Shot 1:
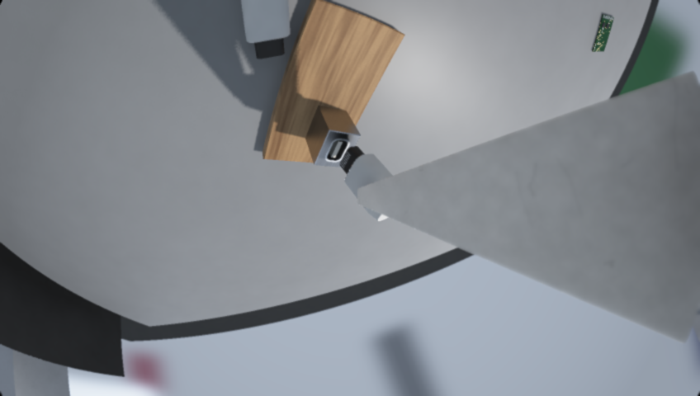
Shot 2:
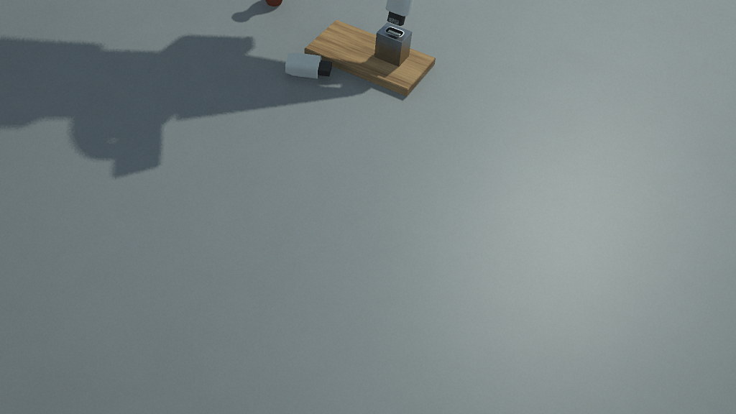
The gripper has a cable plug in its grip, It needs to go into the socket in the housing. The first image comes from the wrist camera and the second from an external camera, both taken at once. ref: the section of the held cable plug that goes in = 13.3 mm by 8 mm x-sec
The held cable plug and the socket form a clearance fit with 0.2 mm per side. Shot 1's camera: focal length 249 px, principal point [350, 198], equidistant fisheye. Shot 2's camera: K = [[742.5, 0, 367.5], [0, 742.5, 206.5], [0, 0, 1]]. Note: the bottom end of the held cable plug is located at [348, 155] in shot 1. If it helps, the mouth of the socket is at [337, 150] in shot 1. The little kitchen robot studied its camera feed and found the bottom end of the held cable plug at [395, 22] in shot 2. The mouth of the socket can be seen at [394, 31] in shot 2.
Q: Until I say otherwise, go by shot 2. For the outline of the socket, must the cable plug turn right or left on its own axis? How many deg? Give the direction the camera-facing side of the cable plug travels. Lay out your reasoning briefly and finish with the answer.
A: Across its tip, its midline runs from [388, 20] to [402, 25]
Matched to the socket, that would run from [388, 20] to [402, 25]
So it's rolled about 0°
Answer: 0°
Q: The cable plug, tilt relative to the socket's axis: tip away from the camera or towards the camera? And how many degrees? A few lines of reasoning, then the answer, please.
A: If it were straight, the cable plug would be seen about 57° from end-on
It's seen about 72° from end-on
Its back end leans 72 - 57 = 15° away from the camera, so its tip points towards the camera
Answer: Towards, 15°
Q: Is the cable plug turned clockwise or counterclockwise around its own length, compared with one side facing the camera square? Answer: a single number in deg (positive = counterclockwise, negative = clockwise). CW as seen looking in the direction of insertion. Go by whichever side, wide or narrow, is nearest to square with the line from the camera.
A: -22
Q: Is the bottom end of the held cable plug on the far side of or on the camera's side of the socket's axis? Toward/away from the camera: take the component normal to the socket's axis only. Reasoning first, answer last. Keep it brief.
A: Shot 2: tip at [395, 22], socket at [394, 31]
Shot 1: tip at [348, 155], socket at [337, 150]
Let g be the gap along the axis, d the offset away from shot 2's camera, and s the offset to the right in shot 2
s ≈ -0.1 mm
In shot 2 it looks 7.1 mm out along the axis: 0.83 g + 0.56 d = 7.1
In shot 1 it looks 4.2 mm across the axis (right is positive): 0.96 d - 0.27 s = 4.2
Solving: g = 5.6 mm, d = 4.3 mm
Answer: Far side
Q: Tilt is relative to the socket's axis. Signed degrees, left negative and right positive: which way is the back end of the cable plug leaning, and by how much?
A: +6°
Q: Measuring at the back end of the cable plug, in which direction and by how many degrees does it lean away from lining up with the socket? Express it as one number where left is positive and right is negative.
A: -6°
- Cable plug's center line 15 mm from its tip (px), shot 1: [365, 176]
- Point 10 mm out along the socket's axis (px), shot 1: [343, 163]
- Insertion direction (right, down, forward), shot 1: [-0.32, -0.76, 0.56]
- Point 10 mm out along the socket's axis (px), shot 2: [395, 21]
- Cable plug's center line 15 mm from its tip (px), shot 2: [399, 4]
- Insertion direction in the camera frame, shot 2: [-0.07, 0.67, 0.74]
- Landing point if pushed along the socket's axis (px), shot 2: [394, 28]
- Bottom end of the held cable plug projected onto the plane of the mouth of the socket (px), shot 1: [345, 148]
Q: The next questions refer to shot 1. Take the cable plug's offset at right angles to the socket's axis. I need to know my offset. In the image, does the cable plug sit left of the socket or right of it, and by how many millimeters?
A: Right of it, 4.2 mm
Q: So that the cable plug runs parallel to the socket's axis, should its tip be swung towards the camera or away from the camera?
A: Away
